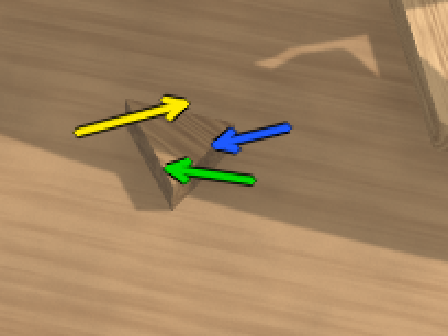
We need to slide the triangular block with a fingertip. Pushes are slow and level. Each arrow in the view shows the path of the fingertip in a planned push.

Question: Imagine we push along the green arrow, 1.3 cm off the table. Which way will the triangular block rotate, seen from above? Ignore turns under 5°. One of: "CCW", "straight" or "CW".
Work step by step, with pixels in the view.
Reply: The push goes from (251, 180) to (169, 168).
In the view, it goes mostly left.
The center of mass is at (177, 148).
The push's line passes below the center of mass.
Pushing left, below the center of mass, turns it clockwise.
Answer: CW
